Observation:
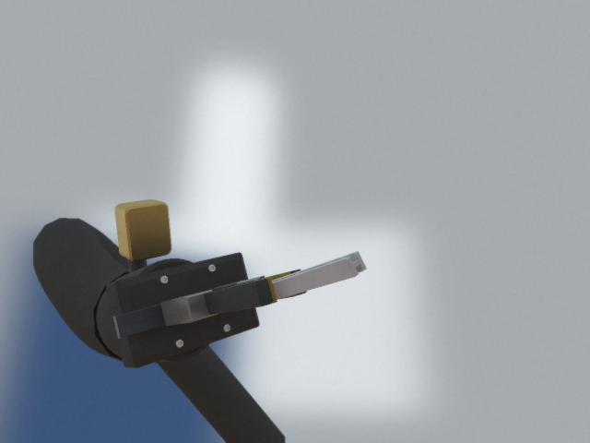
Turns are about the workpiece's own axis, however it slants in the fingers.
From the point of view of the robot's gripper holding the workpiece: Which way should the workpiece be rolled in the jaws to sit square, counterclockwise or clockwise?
Counterclockwise
